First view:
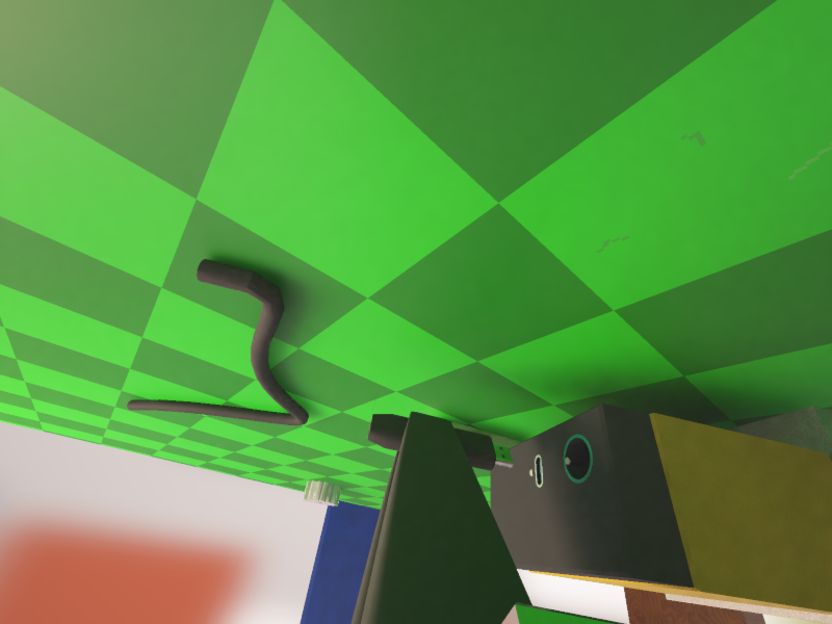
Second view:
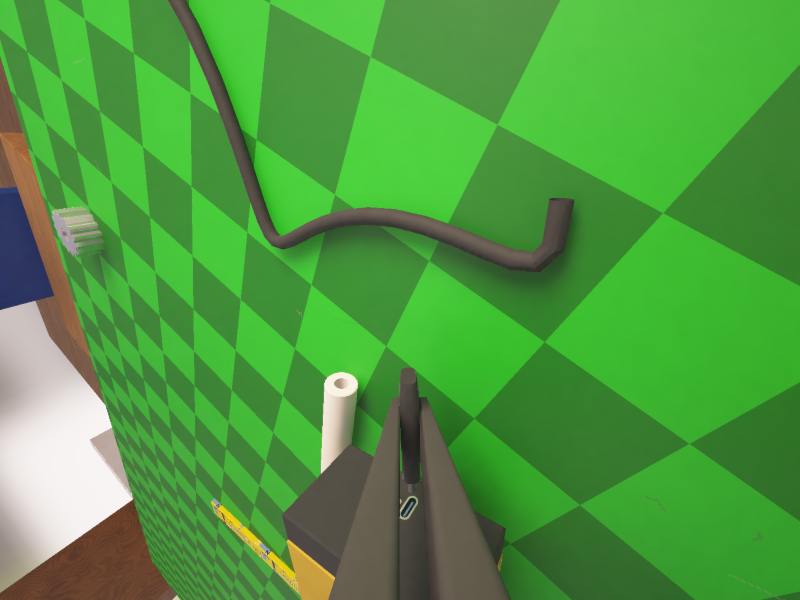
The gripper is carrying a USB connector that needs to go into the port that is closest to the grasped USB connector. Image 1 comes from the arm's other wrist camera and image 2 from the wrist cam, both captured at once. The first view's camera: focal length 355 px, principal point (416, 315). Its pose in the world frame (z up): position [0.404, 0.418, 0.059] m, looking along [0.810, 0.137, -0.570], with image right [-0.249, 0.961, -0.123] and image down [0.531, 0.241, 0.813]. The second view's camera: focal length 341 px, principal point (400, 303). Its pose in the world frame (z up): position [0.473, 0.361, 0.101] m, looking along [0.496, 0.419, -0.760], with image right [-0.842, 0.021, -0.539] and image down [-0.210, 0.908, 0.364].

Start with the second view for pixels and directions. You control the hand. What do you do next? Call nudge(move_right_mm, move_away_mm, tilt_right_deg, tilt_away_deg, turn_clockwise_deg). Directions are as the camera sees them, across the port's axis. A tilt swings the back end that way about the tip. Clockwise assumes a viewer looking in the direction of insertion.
nudge(-1.3, -2.2, 1, -2, 33)
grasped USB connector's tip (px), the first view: (510, 457)
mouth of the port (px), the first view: (538, 470)
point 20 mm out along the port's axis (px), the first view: (483, 459)
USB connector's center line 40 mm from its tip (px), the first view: (395, 432)
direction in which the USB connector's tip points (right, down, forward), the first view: [0.97, 0.24, 0.10]
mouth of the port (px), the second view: (408, 507)
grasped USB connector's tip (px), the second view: (411, 483)
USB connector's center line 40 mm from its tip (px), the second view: (409, 397)
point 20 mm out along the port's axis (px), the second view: (407, 471)
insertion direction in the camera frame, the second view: [0.02, 0.91, 0.42]
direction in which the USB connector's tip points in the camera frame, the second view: [0.04, 0.92, 0.38]
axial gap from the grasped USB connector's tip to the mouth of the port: 10.4 mm
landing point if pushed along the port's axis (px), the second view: (411, 502)
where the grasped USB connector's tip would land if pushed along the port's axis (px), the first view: (538, 462)
